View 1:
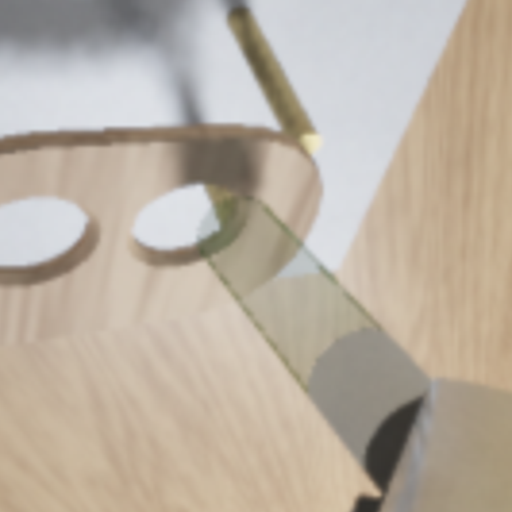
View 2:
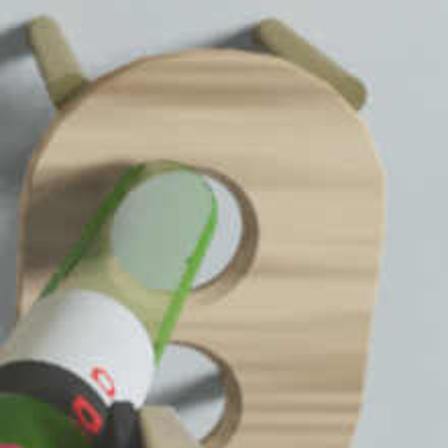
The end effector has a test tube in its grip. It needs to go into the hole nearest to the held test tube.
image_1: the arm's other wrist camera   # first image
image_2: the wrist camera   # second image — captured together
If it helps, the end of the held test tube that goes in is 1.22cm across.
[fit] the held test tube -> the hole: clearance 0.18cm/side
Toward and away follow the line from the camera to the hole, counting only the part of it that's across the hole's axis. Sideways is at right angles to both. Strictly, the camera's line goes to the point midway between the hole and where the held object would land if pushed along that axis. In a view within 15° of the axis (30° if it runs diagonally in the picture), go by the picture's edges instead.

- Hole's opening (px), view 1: (189, 227)
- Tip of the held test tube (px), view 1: (233, 229)
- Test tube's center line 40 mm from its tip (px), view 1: (361, 381)
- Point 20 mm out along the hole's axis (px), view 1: (231, 334)
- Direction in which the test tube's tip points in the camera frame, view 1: [-0.53, -0.43, 0.73]
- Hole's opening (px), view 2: (179, 239)
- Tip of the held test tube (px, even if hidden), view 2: (165, 207)
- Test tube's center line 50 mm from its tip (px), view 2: (46, 421)
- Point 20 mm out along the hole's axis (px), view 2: (220, 314)
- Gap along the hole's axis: 3.5 mm
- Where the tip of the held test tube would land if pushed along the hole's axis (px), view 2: (159, 197)
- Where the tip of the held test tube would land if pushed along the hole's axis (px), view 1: (226, 212)
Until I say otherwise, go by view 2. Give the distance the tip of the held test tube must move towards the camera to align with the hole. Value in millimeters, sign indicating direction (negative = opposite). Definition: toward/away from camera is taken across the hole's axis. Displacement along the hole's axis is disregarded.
-6.0
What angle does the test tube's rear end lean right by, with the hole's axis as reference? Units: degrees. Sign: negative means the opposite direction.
-19
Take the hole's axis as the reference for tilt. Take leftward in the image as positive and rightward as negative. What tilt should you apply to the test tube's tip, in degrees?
19°
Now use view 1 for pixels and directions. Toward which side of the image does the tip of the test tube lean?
Left
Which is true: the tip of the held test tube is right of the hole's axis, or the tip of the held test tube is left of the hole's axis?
Right
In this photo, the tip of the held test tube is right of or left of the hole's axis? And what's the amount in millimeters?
Right, 6.0 mm
